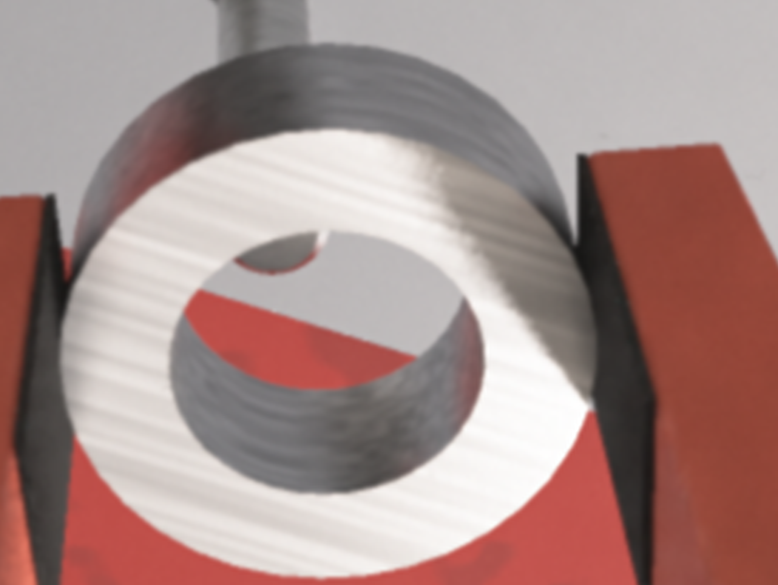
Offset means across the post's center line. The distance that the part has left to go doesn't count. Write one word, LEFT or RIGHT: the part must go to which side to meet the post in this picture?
LEFT
